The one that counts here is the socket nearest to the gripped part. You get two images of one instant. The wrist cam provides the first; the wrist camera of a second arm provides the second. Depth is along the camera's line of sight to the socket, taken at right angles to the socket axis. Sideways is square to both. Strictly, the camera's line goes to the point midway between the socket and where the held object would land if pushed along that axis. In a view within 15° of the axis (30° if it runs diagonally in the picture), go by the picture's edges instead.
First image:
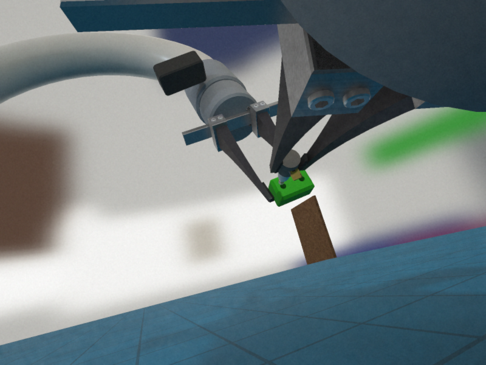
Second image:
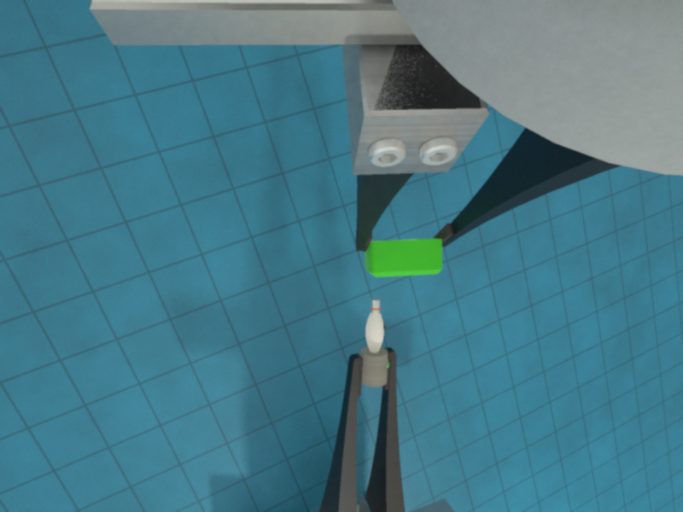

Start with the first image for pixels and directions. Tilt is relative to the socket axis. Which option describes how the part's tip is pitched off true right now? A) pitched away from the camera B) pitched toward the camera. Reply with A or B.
A
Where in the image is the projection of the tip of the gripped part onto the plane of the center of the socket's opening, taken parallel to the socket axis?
(278, 188)
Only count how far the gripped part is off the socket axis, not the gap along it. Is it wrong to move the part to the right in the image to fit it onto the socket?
No
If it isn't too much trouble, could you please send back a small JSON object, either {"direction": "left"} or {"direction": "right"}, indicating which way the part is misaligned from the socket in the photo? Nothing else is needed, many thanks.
{"direction": "left"}
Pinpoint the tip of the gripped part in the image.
(281, 182)
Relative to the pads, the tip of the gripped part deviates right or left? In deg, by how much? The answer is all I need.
Right, 2°
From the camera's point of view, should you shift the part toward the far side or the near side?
The far side
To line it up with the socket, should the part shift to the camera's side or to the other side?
the other side
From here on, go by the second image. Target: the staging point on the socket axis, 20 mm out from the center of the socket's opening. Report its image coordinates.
(385, 316)
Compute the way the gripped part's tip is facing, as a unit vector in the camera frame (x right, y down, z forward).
[0.02, -0.99, -0.12]
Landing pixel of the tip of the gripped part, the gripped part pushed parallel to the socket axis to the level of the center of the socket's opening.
(374, 275)
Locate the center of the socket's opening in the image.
(384, 274)
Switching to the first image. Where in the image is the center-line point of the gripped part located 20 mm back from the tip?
(285, 171)
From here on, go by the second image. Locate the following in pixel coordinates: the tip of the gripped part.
(375, 299)
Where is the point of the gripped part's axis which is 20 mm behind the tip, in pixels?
(374, 339)
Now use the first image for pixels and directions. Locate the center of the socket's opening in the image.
(283, 186)
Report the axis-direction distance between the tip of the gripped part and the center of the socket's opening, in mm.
12 mm
